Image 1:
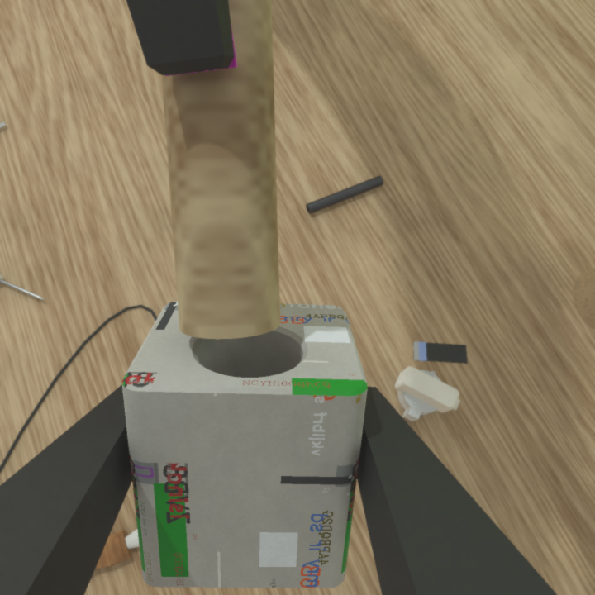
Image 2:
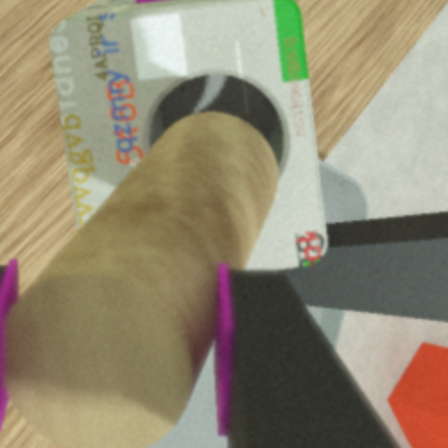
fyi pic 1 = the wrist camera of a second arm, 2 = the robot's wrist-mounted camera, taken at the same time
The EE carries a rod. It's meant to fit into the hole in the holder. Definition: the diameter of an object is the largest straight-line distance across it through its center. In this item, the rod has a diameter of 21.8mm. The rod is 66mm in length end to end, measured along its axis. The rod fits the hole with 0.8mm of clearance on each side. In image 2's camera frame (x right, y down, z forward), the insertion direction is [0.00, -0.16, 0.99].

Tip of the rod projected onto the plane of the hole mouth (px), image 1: [230, 344]
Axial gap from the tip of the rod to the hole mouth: 4.9 mm
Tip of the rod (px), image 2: [214, 174]
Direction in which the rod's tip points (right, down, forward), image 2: [0.18, -0.24, 0.95]
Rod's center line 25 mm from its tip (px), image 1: [224, 208]

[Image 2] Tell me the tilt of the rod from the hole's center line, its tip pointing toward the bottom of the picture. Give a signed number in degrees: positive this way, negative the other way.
-4.7

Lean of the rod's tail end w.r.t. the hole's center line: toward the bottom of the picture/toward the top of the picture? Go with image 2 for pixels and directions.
Down
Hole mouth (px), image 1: [250, 347]
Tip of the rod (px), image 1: [230, 324]
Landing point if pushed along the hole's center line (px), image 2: [214, 168]
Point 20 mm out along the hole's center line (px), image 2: [213, 169]
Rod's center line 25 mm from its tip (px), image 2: [179, 229]

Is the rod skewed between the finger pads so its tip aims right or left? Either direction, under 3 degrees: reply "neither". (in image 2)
Right
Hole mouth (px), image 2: [216, 142]

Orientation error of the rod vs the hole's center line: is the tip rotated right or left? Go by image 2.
Right
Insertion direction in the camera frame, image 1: [-0.05, 0.93, 0.38]

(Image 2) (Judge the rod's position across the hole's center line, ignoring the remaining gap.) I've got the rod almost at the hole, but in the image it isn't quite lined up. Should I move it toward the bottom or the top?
top

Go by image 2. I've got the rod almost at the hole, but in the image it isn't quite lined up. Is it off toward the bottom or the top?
bottom

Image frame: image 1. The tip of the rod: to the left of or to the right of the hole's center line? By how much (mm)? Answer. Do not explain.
Left, 4.4 mm

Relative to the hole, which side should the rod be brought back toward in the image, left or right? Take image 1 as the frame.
Right
